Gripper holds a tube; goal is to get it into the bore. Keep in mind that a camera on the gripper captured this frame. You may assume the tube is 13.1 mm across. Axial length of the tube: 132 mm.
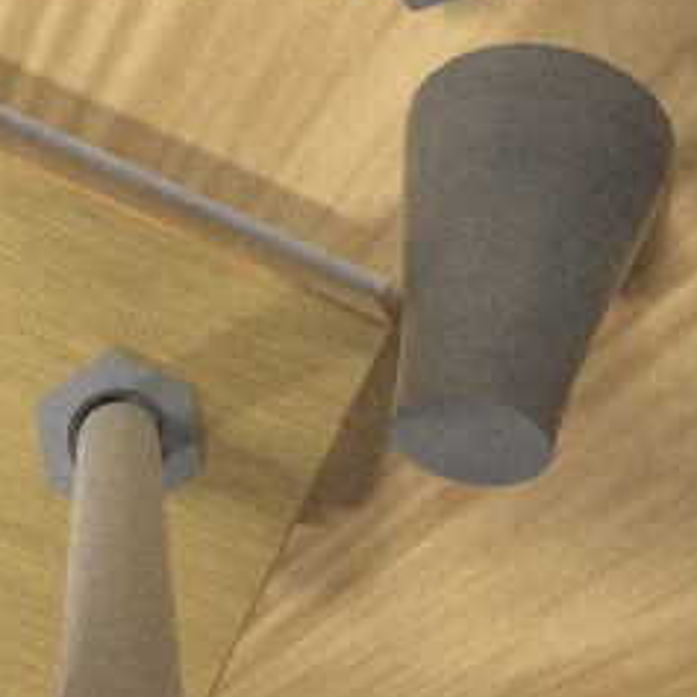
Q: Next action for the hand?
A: It's lined up and straight, so push it straight in.
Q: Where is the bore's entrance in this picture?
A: [119, 438]
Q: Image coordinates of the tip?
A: [119, 442]
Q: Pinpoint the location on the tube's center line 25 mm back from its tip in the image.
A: [119, 492]
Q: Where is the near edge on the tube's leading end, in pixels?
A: [119, 402]
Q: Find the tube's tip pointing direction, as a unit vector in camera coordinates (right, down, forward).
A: [-0.09, -0.36, 0.93]
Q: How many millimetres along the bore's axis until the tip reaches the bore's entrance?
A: 1.2 mm
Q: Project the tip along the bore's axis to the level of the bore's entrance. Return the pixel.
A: [119, 440]
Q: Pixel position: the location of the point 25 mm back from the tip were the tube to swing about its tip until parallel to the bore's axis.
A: [118, 493]
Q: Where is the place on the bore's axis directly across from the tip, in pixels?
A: [118, 440]
